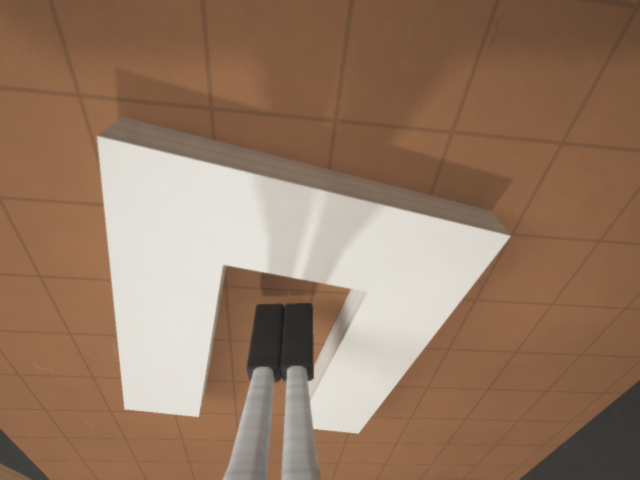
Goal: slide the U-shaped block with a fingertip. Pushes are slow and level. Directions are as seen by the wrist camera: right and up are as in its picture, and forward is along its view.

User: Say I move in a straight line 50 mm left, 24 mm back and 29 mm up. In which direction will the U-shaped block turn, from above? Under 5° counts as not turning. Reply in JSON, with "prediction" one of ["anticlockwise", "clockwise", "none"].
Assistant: {"prediction": "none"}

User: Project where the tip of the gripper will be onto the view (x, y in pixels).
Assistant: (91, 221)
